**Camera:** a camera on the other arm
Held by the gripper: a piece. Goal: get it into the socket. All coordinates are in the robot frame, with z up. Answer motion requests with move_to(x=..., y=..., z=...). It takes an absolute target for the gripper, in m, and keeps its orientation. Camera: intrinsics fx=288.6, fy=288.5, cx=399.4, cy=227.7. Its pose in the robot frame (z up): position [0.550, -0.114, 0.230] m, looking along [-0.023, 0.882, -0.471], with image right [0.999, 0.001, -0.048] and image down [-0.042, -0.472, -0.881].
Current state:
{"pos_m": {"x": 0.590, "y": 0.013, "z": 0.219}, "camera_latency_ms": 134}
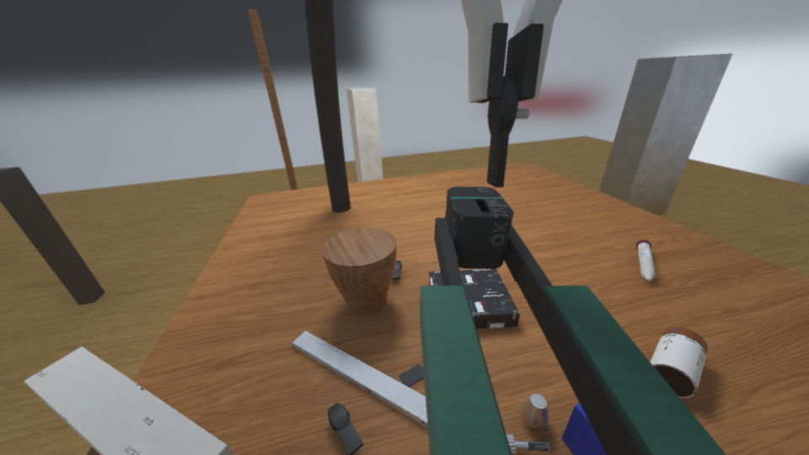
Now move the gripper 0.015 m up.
move_to(x=0.590, y=0.013, z=0.234)
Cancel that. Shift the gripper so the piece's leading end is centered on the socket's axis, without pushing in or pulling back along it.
move_to(x=0.587, y=0.014, z=0.219)
